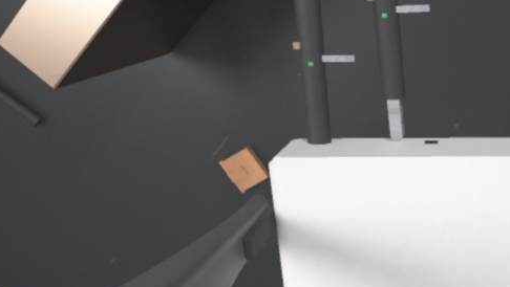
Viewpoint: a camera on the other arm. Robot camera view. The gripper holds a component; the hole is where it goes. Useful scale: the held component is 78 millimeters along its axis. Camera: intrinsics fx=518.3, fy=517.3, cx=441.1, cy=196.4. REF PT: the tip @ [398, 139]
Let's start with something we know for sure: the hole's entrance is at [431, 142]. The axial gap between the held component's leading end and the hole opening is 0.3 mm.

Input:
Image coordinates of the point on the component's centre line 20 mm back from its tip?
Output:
[391, 73]

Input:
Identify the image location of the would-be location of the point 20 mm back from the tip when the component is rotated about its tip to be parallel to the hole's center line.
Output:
[395, 72]

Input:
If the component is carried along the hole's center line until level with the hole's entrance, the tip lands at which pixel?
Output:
[398, 140]

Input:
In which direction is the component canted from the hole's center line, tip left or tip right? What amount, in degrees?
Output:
3° right

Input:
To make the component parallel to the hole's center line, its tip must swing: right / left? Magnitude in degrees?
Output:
3° left

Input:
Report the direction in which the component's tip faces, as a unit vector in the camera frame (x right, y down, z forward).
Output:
[0.05, 0.90, 0.43]

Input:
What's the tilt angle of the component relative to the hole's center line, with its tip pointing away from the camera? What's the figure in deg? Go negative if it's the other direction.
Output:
5

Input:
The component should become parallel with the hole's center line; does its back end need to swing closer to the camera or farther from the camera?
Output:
farther

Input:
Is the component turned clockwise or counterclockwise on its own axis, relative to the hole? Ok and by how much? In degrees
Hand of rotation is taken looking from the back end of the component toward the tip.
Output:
Hard to tell from this view: somewhere between 41° clockwise and 1° counterclockwise. I'd look again from closer, or from another side.

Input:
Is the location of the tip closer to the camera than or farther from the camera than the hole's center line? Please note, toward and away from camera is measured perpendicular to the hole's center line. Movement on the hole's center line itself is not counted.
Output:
farther

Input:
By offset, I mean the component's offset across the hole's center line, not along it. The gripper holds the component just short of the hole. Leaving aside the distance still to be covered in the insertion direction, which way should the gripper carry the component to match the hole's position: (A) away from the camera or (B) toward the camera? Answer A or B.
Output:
B

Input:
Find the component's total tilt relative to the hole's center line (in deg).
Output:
5

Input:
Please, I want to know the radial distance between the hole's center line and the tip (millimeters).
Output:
10
